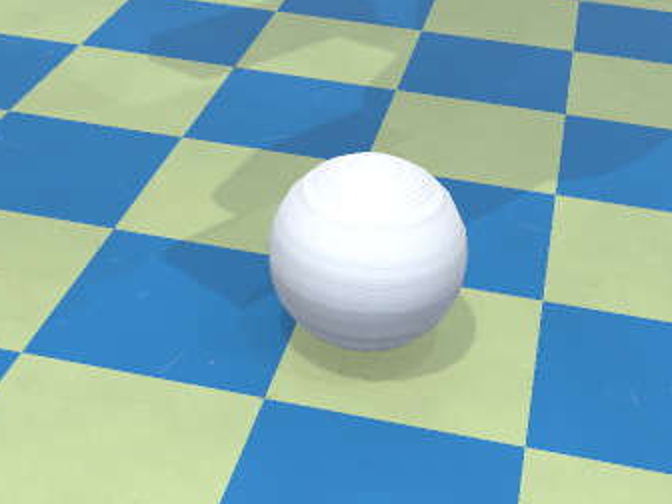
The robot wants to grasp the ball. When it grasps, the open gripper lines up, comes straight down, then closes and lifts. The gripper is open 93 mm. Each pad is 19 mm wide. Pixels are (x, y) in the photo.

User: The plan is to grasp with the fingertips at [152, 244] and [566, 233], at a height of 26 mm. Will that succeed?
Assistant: Yes.
